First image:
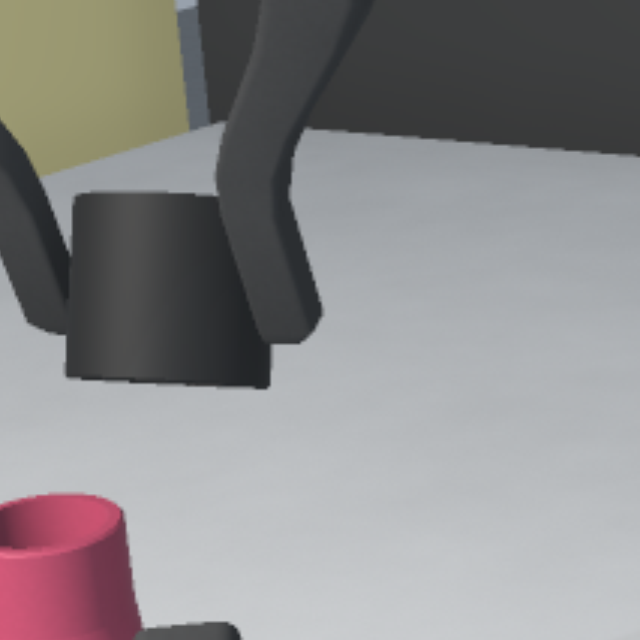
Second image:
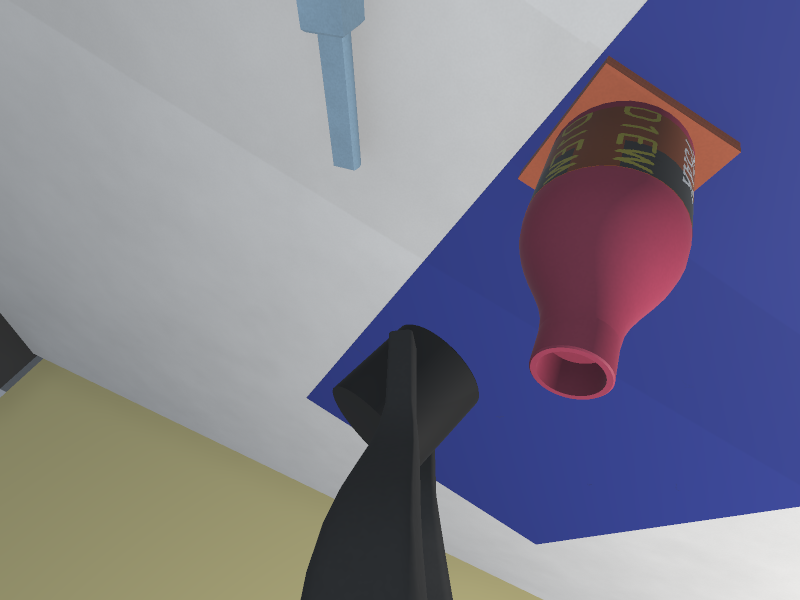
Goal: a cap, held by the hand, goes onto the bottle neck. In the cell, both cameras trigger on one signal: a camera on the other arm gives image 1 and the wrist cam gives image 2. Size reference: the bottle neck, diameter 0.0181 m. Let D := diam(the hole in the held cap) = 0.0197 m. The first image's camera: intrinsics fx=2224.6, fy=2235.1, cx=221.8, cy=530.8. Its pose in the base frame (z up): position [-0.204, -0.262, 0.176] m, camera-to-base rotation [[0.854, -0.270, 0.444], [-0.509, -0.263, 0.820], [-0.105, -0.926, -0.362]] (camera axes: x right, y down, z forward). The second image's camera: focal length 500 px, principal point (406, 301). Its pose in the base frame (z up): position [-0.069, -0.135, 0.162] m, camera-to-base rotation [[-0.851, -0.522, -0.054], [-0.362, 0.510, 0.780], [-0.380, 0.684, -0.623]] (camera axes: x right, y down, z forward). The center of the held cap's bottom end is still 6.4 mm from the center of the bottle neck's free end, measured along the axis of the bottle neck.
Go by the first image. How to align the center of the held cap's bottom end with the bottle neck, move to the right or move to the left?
left

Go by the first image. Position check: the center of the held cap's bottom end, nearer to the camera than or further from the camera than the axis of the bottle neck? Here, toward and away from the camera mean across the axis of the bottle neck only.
further

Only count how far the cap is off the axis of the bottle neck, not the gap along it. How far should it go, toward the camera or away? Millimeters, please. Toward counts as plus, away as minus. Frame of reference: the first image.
+23.3 mm

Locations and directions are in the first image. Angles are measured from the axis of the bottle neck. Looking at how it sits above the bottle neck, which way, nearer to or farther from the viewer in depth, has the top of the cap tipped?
Away from the viewer

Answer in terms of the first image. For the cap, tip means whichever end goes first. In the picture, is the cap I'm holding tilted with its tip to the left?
Yes

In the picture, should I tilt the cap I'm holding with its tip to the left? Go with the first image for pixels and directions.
No
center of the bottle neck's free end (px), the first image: (41, 522)
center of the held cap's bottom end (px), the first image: (167, 383)
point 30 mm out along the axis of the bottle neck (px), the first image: (2, 251)
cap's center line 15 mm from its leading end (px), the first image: (173, 254)
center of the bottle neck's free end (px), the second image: (570, 374)
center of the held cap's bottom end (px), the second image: (437, 365)
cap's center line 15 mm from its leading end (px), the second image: (391, 410)
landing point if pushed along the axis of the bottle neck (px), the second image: (446, 344)
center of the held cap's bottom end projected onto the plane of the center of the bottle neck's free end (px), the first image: (173, 435)

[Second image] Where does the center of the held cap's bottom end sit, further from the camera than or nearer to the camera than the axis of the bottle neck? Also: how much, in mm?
4.7 mm further

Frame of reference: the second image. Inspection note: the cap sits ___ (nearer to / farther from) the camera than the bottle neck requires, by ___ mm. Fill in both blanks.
Farther from, 4.7 mm
